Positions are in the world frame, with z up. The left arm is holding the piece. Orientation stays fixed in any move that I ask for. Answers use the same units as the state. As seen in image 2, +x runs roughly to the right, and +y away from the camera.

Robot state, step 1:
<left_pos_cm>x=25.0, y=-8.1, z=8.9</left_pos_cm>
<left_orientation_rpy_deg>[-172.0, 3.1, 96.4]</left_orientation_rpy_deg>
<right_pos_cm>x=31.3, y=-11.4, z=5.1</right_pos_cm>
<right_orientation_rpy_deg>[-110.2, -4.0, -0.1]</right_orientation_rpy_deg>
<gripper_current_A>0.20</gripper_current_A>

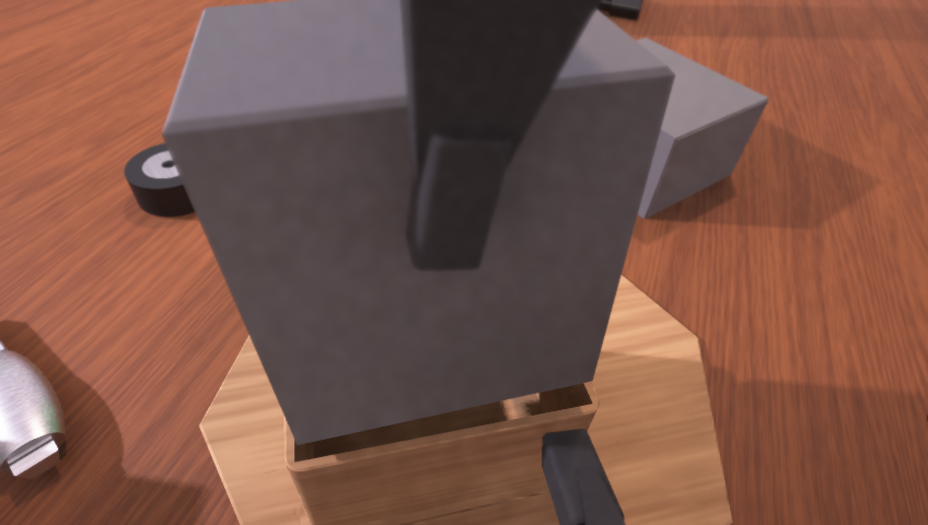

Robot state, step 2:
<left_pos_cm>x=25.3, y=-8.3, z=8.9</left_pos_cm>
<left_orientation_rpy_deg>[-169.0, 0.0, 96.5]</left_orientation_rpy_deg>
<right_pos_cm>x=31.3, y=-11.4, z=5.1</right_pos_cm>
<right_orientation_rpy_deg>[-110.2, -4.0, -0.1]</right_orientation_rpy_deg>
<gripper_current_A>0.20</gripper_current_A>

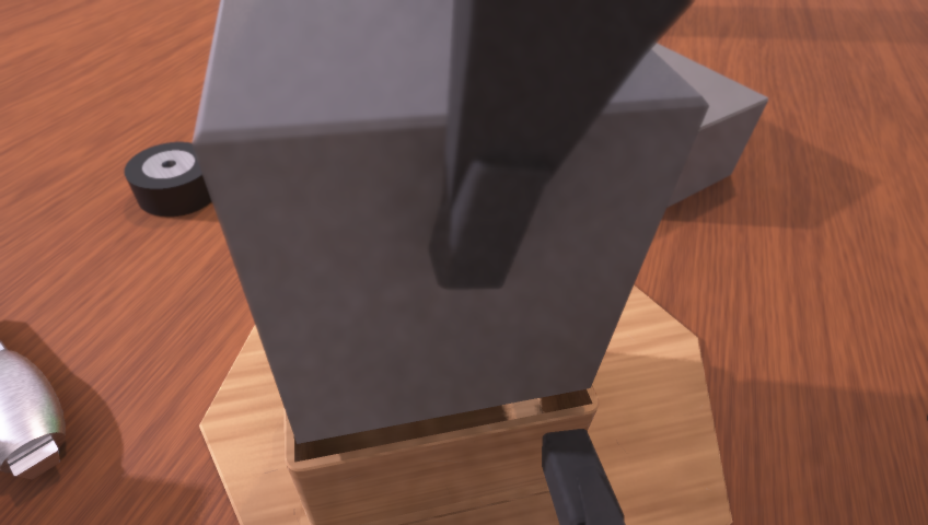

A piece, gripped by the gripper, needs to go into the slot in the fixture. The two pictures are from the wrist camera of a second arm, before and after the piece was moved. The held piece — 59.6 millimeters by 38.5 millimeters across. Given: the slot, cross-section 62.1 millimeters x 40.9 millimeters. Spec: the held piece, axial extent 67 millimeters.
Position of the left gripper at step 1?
x=25.0, y=-8.1, z=8.9
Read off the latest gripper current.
0.20 A
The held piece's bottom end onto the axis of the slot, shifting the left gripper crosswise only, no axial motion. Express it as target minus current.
x=0.0, y=0.0, z=0.0
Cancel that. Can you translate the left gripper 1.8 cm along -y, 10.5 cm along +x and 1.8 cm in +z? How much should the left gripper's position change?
x=10.5, y=-1.8, z=1.8
